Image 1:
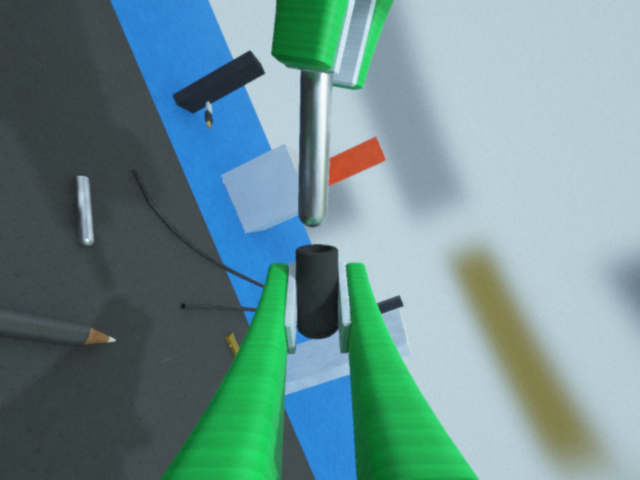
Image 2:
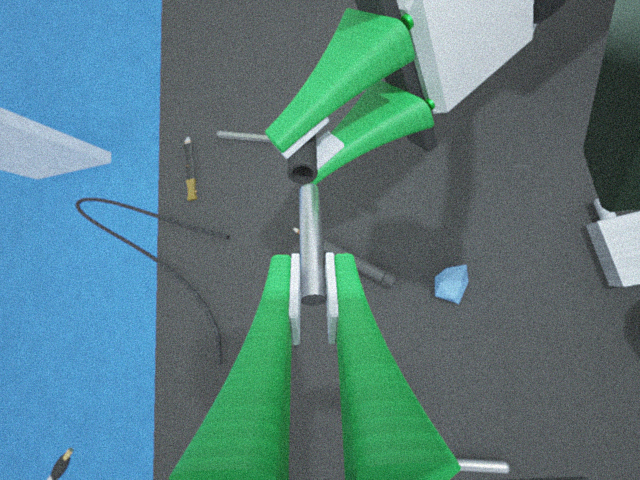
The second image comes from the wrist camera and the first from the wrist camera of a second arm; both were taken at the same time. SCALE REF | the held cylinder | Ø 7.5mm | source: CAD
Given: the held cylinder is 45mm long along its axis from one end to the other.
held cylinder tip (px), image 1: (312, 226)
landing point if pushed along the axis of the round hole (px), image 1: (312, 250)
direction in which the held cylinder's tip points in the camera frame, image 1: [-0.03, 0.97, 0.24]
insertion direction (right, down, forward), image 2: [-0.04, -0.83, 0.55]
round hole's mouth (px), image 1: (317, 248)
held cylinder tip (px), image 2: (309, 186)
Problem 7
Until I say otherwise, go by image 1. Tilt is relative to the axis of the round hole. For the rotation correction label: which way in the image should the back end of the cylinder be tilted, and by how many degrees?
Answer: Left, 2°
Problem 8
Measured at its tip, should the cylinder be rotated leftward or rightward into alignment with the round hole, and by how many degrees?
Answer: Rightward, 2°
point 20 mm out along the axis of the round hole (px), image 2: (302, 216)
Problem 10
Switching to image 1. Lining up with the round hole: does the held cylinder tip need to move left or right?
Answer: right
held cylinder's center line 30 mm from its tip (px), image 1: (315, 102)
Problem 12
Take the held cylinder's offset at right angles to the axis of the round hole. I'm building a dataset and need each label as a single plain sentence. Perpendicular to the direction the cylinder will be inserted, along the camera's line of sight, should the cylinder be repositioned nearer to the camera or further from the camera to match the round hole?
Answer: It should be repositioned further from the camera.
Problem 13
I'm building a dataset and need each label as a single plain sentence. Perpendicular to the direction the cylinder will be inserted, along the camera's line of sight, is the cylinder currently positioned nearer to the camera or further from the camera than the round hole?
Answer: It is positioned nearer to the camera.
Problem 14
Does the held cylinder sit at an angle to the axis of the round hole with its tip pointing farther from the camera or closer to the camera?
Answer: farther
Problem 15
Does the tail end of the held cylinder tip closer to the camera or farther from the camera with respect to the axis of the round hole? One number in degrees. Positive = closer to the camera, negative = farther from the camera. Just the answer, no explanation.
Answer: 2
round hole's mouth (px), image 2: (302, 174)
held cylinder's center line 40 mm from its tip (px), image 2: (313, 283)
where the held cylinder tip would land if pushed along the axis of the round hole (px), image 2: (308, 174)
